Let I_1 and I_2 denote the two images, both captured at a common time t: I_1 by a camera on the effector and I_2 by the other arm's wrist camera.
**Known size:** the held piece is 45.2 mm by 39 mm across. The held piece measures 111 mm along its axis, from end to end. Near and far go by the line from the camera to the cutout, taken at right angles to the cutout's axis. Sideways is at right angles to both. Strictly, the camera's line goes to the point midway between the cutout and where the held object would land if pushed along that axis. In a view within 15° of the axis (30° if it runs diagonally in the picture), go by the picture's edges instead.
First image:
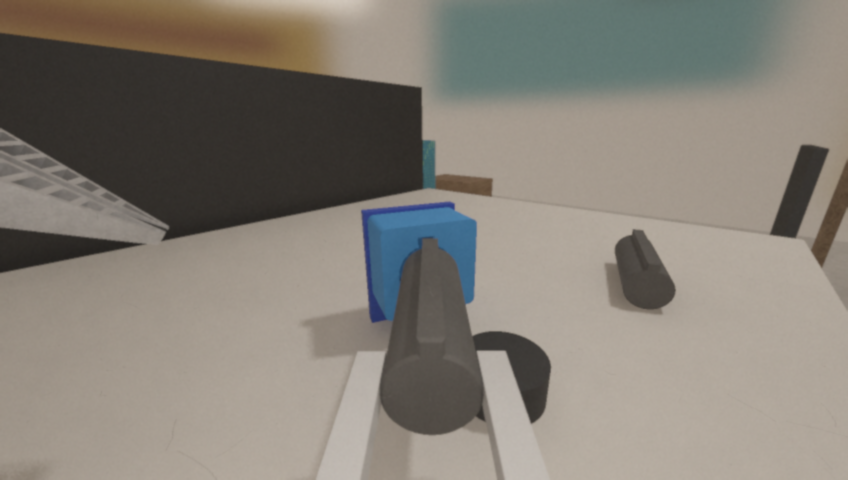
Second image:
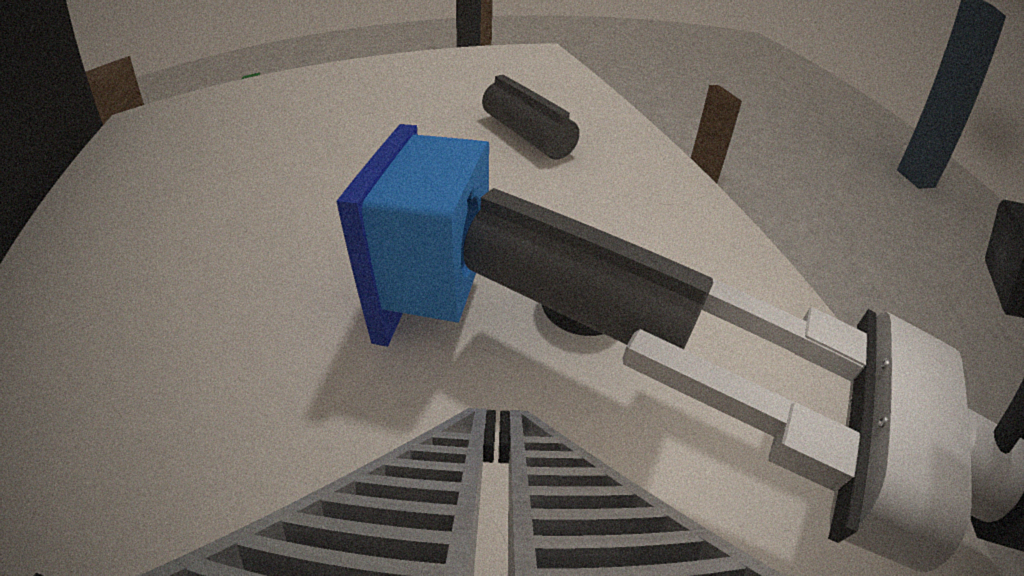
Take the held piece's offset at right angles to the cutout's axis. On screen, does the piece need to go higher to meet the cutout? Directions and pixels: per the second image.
No
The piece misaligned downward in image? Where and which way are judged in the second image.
No
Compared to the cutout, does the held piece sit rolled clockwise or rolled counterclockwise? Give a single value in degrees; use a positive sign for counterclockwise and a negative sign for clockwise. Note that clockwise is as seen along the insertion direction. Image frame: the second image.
0.0
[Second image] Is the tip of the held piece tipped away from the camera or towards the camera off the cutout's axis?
away
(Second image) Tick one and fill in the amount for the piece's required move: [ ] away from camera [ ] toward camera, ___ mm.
Away from camera, 1.5 mm
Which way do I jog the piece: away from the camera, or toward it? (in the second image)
away
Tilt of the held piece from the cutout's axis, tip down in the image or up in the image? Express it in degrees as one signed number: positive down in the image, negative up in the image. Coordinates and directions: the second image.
-13.8
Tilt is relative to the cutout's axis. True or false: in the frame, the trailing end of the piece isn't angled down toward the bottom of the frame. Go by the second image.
False
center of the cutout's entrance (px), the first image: [426, 272]
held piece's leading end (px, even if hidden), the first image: [430, 272]
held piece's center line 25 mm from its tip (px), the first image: [430, 289]
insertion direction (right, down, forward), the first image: [-0.36, -0.29, 0.88]
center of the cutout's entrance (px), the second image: [471, 236]
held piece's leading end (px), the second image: [485, 234]
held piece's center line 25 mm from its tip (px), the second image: [527, 252]
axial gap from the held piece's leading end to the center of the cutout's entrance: 7.0 mm
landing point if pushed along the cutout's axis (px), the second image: [471, 232]
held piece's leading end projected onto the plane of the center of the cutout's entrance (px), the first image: [426, 269]
